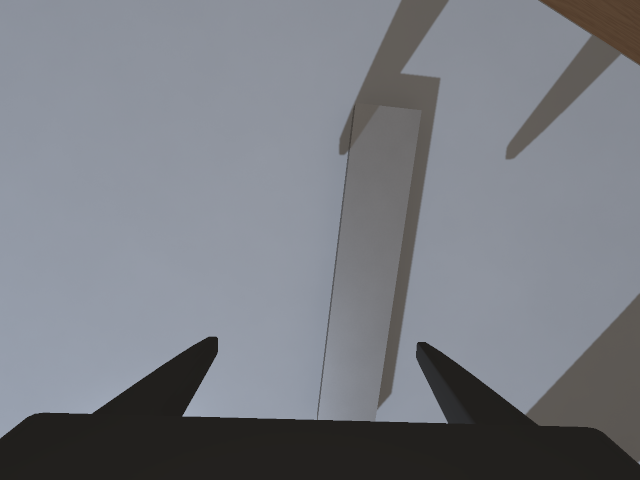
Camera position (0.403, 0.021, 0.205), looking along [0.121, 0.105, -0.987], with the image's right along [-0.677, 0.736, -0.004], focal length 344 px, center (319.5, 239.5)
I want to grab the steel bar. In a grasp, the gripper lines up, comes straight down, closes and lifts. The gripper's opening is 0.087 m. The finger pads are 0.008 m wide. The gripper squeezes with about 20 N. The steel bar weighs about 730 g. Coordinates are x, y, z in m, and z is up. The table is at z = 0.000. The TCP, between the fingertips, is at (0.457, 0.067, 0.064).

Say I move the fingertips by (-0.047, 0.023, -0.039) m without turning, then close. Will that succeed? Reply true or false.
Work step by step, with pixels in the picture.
Open fingertips: (327, 277) and (487, 281)
Their height above the table: 0.024 m
Way in: clear.
Between the pads: nothing. They close 0.010 m short of it.
Answer: false
